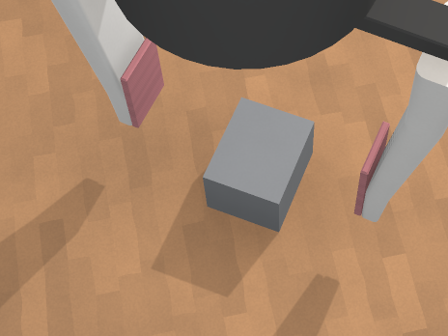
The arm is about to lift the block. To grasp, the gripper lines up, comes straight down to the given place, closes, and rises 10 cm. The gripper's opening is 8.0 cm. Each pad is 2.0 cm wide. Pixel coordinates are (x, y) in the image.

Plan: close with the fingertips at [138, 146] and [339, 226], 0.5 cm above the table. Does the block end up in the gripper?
Yes
